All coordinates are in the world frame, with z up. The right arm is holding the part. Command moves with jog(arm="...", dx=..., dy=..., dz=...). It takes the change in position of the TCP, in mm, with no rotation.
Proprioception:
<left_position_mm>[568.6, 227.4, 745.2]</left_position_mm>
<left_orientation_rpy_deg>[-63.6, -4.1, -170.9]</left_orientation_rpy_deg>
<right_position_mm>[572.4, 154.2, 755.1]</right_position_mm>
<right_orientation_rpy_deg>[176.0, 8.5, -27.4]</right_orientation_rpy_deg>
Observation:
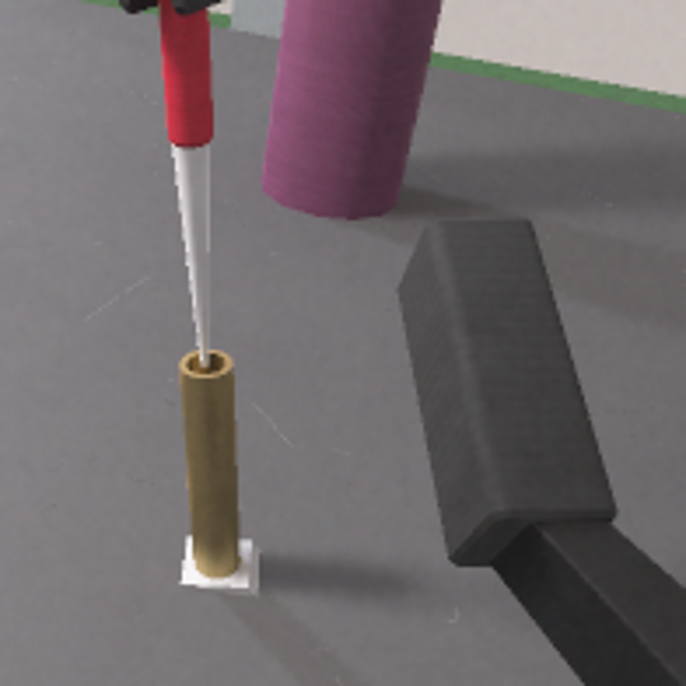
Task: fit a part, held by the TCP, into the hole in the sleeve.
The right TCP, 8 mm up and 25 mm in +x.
jog(arm="right", dx=25.0, dy=0.0, dz=8.0)
